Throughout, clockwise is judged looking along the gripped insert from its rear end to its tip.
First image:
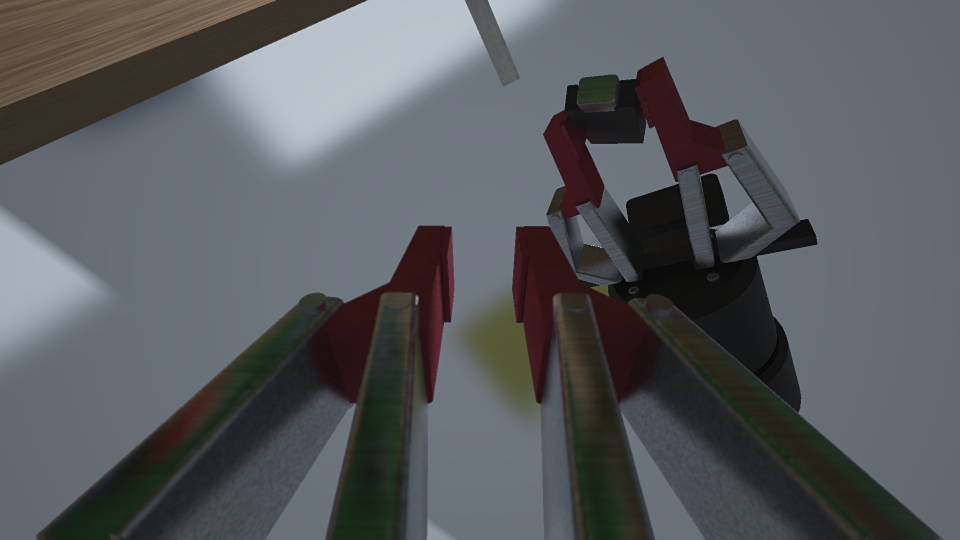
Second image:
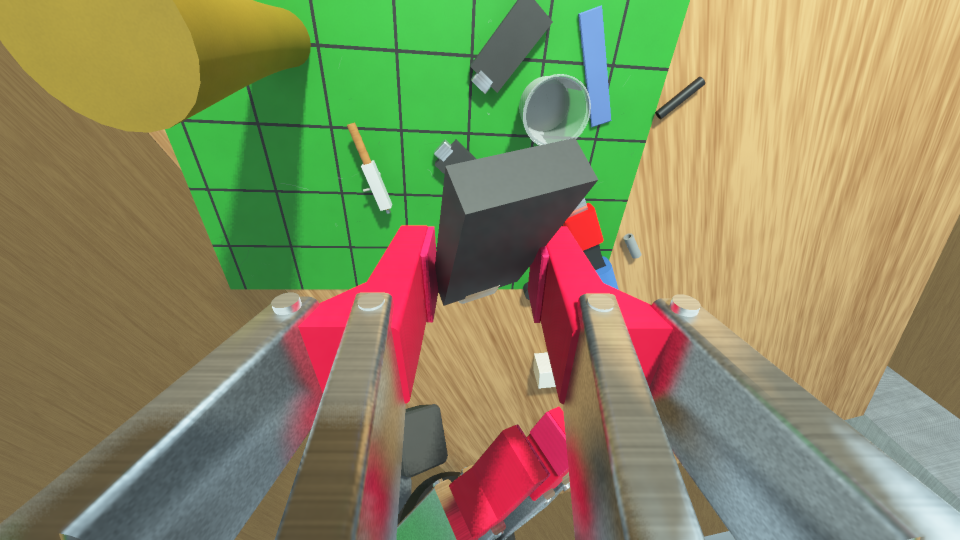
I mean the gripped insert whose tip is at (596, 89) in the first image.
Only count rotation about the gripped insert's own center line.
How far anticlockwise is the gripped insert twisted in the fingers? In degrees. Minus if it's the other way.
22
